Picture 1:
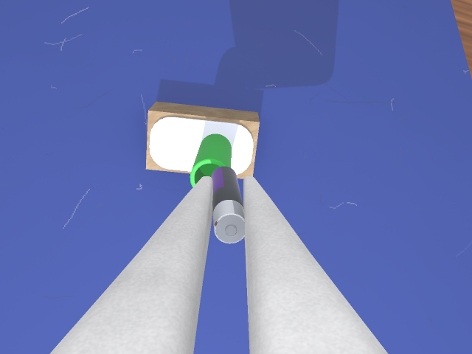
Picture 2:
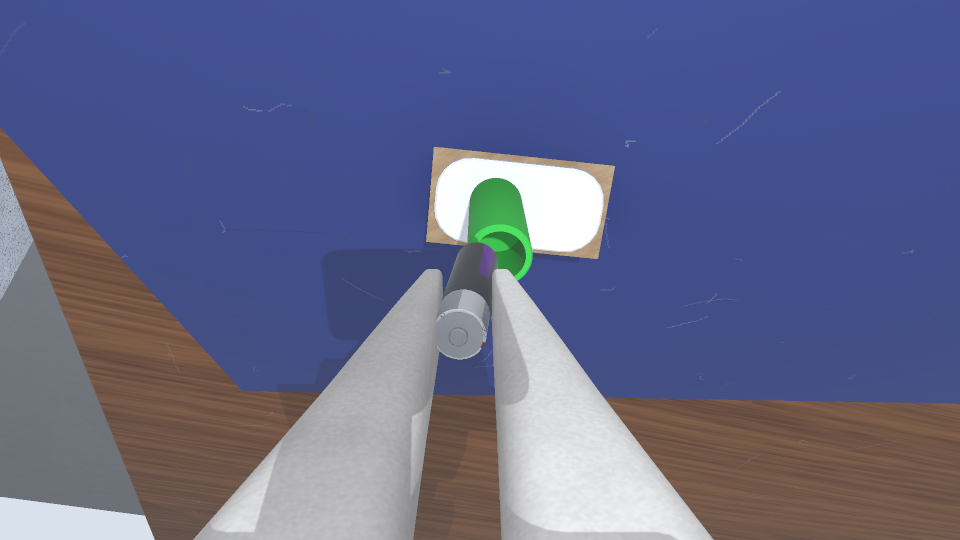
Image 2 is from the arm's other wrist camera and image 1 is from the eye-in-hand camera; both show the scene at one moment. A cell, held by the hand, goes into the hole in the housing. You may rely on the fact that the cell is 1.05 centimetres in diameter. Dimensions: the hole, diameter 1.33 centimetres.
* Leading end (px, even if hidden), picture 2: [477, 261]
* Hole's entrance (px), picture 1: [210, 178]
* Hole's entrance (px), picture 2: [499, 256]
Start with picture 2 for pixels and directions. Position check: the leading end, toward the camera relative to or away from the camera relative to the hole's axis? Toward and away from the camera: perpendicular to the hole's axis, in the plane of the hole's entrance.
Away
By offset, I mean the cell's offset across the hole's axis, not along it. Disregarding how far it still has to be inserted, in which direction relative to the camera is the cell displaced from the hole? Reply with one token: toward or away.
away
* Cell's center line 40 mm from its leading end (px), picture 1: [230, 223]
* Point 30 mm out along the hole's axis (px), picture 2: [503, 306]
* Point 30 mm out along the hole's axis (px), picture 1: [205, 206]
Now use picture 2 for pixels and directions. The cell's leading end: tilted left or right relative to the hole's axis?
Right
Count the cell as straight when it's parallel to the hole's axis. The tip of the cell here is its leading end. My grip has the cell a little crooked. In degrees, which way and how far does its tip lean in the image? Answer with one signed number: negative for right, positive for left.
-4°
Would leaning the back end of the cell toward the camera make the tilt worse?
Yes
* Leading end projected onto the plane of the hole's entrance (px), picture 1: [224, 176]
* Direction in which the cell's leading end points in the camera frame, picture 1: [-0.08, -0.36, 0.93]
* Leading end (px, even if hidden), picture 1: [223, 177]
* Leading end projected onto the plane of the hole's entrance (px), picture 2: [477, 259]
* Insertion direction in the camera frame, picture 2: [0.00, -0.37, 0.93]
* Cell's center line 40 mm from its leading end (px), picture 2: [460, 326]
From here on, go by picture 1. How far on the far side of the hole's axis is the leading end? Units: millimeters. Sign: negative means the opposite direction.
-2
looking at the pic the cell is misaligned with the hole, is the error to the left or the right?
to the right
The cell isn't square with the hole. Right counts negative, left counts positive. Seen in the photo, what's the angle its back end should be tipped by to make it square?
5°
